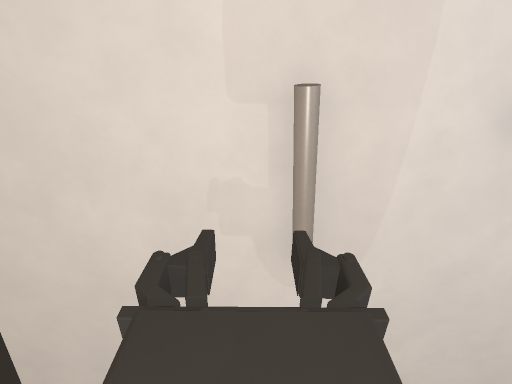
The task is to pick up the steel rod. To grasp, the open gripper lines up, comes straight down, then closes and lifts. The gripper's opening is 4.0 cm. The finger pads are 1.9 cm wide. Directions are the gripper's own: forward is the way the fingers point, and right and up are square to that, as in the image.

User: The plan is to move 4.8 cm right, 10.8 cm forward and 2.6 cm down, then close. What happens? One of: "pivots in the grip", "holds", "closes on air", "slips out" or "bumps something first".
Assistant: slips out

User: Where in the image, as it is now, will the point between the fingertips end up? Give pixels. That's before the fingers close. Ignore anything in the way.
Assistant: (306, 195)

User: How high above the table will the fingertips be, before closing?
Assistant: 1.6 cm

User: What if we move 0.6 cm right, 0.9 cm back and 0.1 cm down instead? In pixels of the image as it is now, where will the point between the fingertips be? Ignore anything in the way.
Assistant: (266, 257)

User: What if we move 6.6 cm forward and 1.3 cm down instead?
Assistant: (253, 204)
